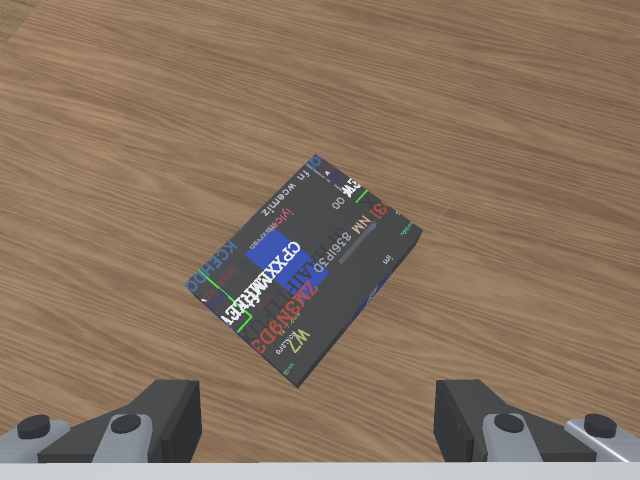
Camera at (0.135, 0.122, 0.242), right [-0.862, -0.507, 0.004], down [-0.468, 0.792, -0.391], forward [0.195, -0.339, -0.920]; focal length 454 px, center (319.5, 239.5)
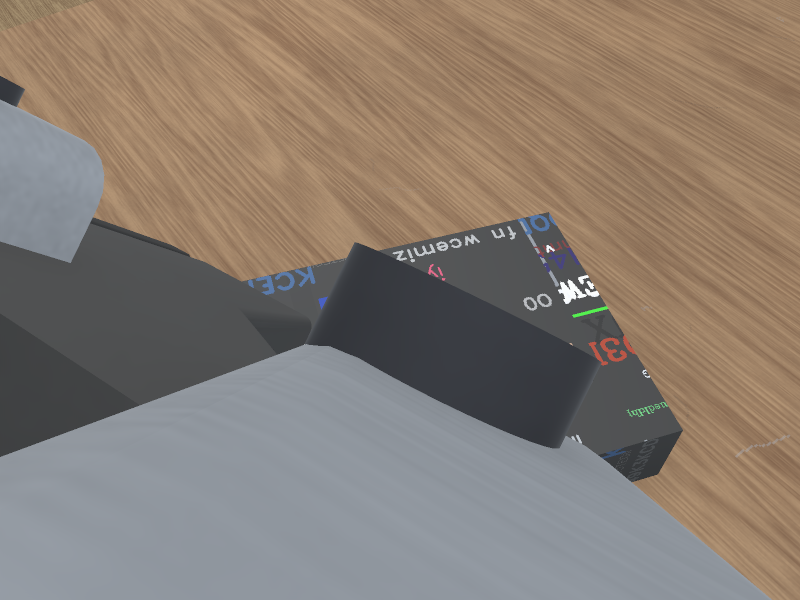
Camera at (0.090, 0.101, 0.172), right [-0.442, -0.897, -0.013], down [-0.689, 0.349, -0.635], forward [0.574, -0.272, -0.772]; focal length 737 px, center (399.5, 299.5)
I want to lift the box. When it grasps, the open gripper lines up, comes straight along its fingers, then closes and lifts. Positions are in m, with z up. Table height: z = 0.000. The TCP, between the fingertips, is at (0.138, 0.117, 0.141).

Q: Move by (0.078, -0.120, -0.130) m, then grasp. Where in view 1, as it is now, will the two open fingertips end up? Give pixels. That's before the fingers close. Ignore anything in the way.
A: (266, 163) and (348, 163)

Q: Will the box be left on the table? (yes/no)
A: yes

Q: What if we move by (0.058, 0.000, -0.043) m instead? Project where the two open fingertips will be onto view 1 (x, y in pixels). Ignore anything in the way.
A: (87, 317) and (239, 316)

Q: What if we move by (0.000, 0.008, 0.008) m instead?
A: (167, 441) and (426, 441)
